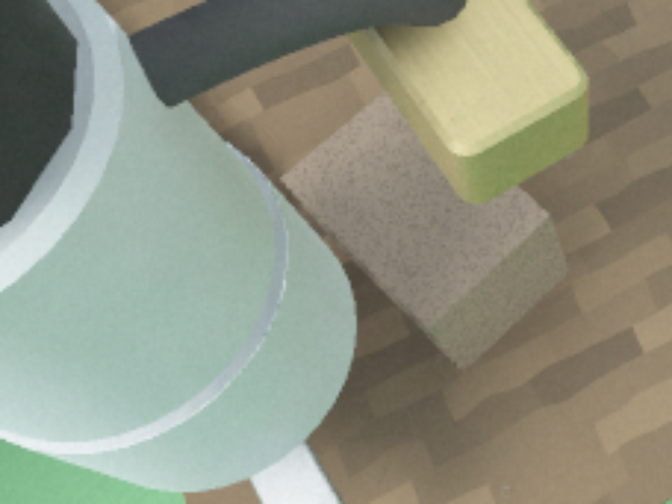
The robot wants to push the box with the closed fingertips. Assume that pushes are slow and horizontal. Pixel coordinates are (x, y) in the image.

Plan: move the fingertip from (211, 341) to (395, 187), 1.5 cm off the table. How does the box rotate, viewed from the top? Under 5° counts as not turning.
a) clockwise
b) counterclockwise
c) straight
a
